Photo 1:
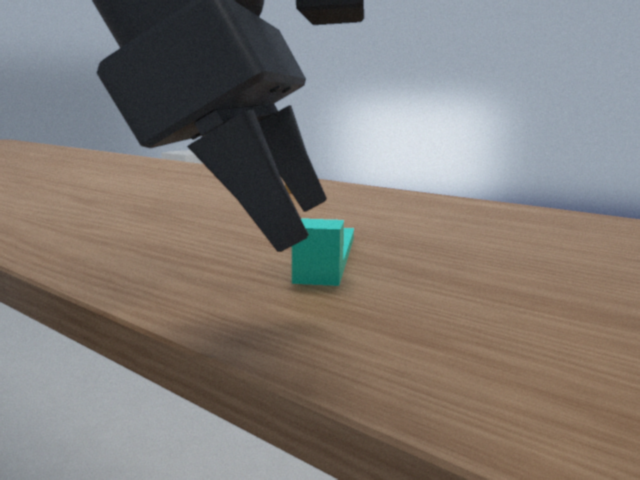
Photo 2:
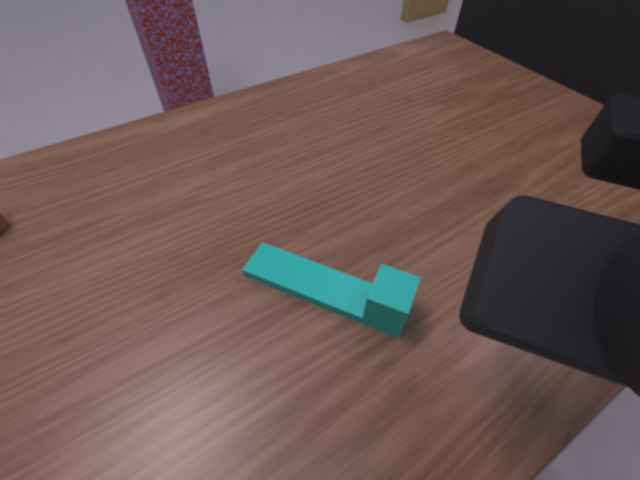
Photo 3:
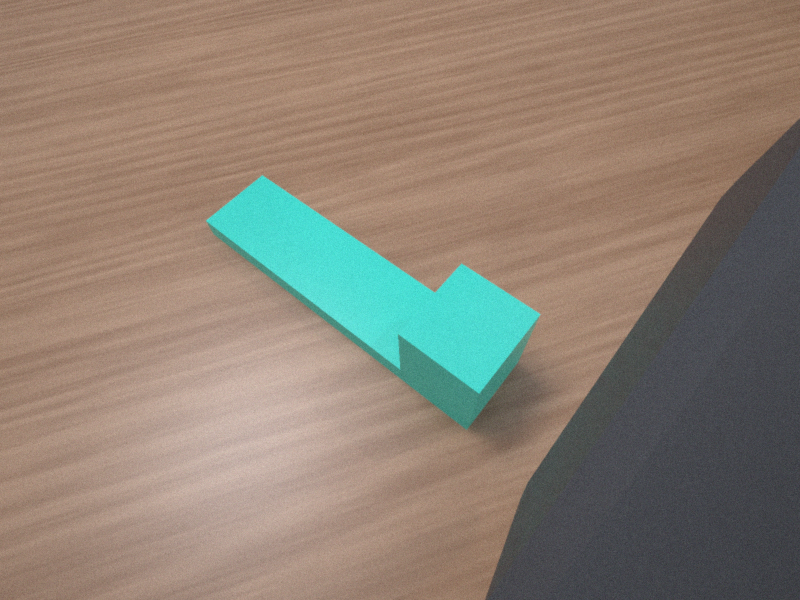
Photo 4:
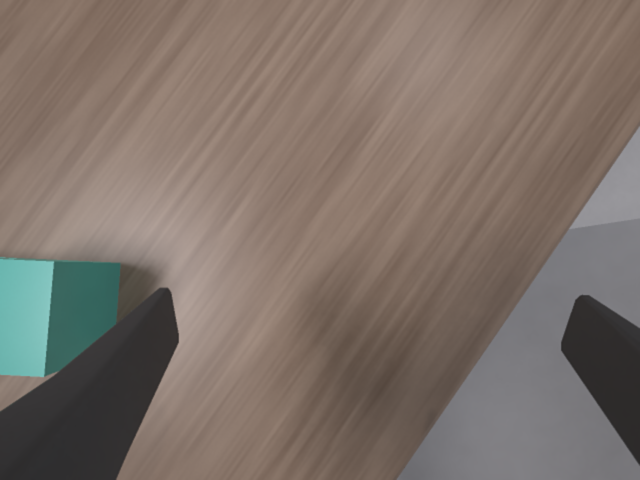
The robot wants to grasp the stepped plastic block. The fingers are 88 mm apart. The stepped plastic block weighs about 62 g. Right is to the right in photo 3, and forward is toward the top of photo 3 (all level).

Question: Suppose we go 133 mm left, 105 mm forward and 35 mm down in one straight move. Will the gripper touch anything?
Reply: Yes.
